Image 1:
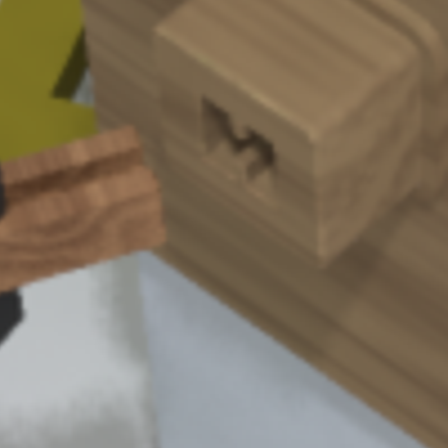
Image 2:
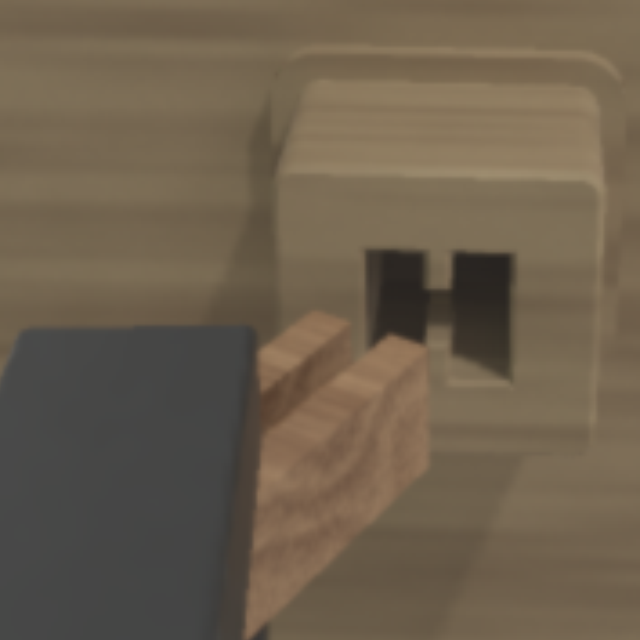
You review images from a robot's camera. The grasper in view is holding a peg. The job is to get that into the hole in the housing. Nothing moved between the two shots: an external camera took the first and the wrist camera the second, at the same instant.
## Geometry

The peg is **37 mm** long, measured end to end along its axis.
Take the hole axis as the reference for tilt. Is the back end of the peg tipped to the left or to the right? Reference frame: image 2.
left
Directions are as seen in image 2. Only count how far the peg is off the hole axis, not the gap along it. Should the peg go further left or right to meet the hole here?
right
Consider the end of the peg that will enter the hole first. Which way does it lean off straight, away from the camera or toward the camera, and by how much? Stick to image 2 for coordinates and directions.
Toward the camera, 4°
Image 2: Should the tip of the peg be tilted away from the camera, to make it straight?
Yes
